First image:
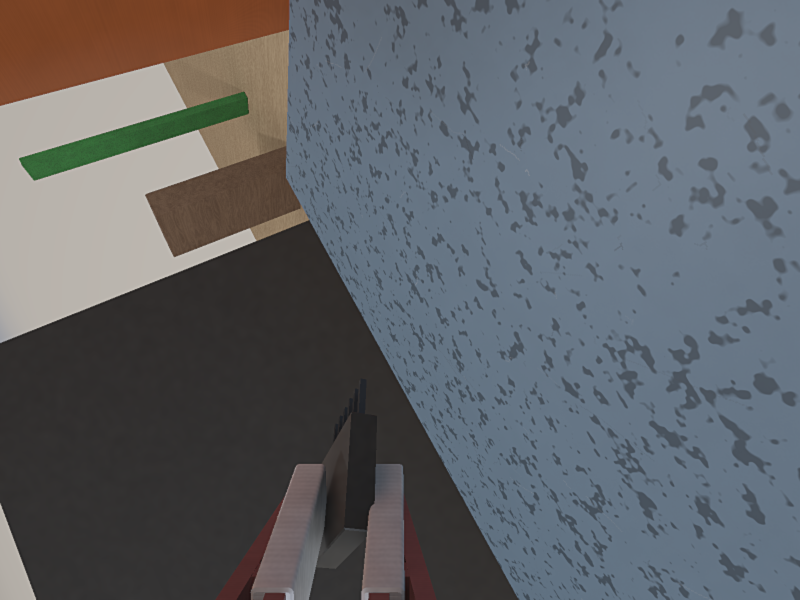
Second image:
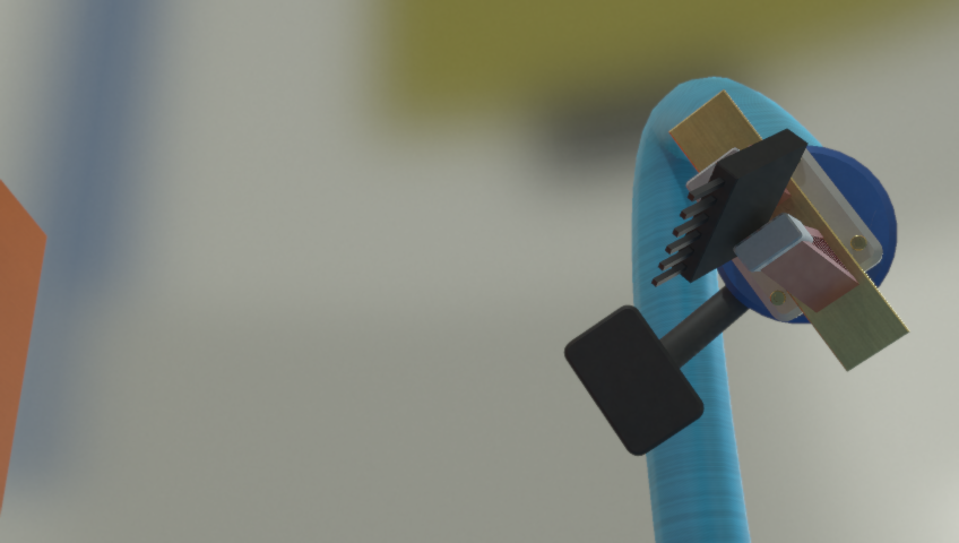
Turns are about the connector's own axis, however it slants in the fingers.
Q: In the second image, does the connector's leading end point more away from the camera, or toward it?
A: toward

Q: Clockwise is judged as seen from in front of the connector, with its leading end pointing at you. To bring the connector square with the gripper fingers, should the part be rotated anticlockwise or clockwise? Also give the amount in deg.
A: clockwise, 19 deg

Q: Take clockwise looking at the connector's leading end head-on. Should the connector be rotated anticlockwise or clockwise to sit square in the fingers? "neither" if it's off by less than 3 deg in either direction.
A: clockwise

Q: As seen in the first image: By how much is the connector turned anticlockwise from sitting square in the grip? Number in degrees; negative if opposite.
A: -19

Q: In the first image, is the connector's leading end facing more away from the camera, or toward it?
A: away
